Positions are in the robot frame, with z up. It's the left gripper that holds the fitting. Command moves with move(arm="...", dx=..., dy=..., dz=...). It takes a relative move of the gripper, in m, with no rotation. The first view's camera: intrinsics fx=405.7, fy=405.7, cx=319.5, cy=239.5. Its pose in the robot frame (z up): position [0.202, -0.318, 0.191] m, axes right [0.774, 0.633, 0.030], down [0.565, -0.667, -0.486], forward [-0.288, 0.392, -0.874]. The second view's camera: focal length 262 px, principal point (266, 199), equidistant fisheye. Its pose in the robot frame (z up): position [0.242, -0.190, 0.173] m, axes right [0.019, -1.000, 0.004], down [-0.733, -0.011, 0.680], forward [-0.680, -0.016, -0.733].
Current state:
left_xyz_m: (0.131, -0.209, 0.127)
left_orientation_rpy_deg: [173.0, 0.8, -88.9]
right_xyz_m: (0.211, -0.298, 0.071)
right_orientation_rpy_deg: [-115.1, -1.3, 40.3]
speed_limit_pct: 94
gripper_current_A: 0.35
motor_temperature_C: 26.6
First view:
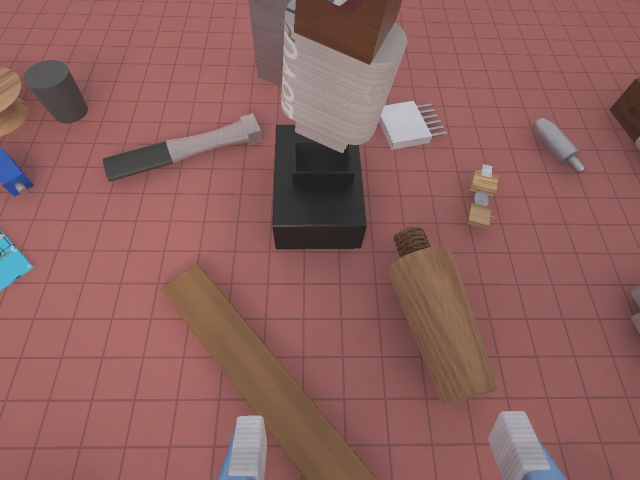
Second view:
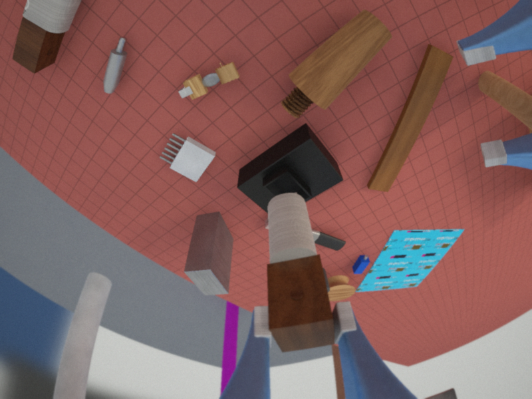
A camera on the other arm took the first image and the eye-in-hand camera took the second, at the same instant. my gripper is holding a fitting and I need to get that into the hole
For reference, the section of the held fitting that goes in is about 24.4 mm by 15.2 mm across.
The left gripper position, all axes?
(0.131, -0.209, 0.127)

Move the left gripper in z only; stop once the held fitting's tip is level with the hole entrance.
move(arm="left", dx=0.000, dy=0.000, dz=-0.017)
